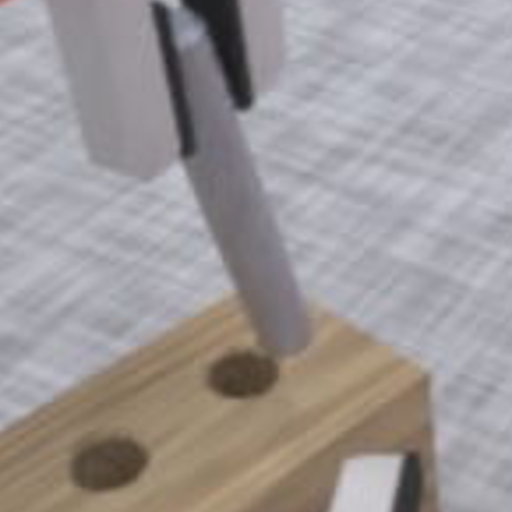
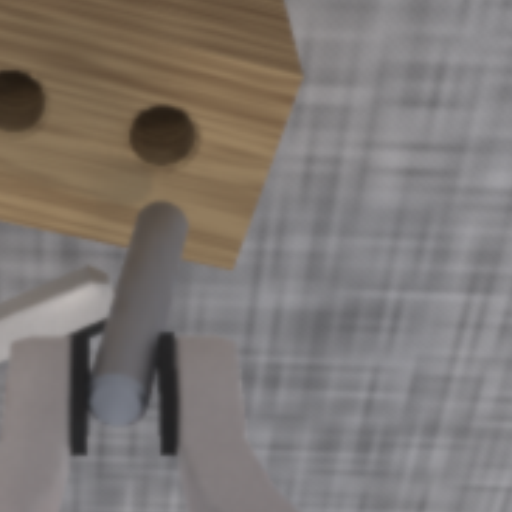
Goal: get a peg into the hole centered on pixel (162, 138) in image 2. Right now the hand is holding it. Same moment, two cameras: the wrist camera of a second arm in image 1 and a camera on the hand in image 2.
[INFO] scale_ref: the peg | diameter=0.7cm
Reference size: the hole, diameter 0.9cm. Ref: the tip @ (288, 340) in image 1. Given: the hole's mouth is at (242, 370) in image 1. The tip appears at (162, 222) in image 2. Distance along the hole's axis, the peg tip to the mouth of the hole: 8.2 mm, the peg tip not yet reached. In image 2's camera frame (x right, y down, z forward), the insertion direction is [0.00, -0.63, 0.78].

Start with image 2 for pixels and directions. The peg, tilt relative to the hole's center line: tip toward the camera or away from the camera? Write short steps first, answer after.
If it were straight, the peg would be seen about 31° from end-on
It's seen about 28° from end-on
Its back end leans 31 - 28 = 3° toward the camera, so its tip points away from the camera
=> away

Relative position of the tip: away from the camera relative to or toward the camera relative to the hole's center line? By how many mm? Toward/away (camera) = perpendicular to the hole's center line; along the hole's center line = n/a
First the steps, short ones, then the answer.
Image 2: tip at (162, 222), hole at (162, 138)
Image 1: tip at (288, 340), hole at (242, 370)
Let g be the gap along the axis, d the offset away from image 2's camera, and s the offset to the right in image 2
s ≈ -0.5 mm
In image 2 it looks 11.0 mm out along the axis: 0.46 g + 0.89 d = 11.0
In image 1 it looks 2.6 mm out along the axis: 0.76 g - 0.41 d + 0.51 s = 2.6
Solving: g = 8.2 mm, d = 8.1 mm
=> away, 8.1 mm

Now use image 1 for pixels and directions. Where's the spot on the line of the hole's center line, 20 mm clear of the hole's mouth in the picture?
(213, 241)

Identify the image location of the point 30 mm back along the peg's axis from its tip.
(208, 136)

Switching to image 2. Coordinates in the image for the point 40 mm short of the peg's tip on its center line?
(118, 391)

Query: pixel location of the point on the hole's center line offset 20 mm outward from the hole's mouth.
(166, 215)

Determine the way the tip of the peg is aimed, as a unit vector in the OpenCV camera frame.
[0.14, -0.57, 0.81]

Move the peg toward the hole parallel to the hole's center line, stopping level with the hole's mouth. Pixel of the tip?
(161, 191)

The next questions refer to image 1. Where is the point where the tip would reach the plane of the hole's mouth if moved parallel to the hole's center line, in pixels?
(297, 390)
